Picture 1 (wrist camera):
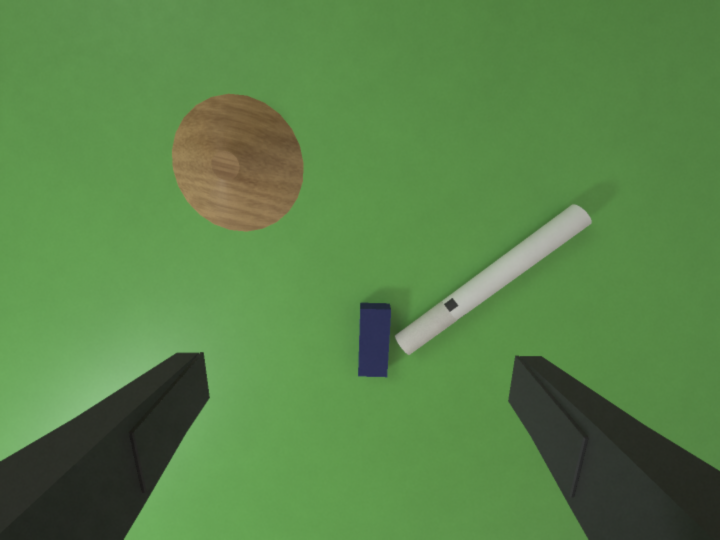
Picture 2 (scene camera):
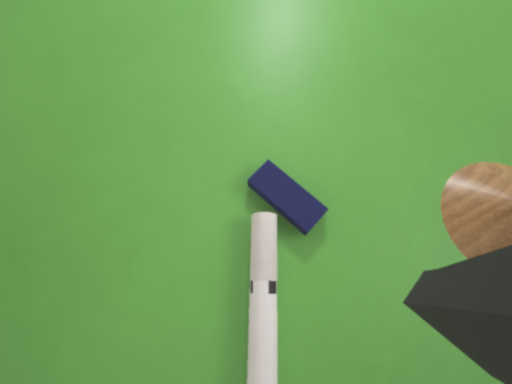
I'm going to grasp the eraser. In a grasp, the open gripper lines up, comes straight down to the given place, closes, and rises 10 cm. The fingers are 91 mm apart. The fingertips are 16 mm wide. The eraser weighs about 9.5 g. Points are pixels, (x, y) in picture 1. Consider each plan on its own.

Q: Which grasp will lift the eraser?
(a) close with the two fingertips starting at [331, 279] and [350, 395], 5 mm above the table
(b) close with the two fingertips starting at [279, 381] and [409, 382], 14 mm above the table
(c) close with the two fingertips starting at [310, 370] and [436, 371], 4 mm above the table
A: (c)
